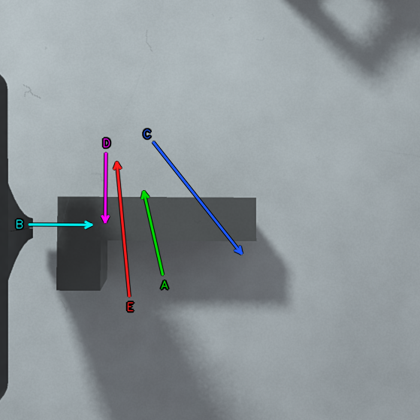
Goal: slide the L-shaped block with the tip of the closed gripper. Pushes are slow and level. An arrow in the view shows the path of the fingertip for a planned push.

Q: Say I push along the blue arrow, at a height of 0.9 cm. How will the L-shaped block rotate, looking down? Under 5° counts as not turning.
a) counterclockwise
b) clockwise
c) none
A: b
